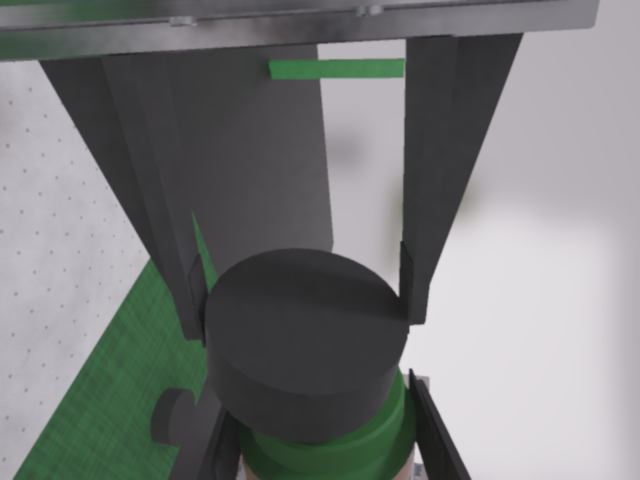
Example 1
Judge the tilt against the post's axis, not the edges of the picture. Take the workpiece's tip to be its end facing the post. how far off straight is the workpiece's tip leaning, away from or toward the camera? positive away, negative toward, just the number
+8°

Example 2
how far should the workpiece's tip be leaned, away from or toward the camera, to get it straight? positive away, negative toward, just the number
-8°

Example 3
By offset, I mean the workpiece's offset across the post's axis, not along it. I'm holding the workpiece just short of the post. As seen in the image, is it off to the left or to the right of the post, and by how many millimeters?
To the left, 6.5 mm

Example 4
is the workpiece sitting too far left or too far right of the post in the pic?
too far left

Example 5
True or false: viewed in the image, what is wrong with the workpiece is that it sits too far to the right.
False

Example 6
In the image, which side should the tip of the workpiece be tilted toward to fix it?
Right

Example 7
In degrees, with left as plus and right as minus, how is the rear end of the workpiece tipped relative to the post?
-10°
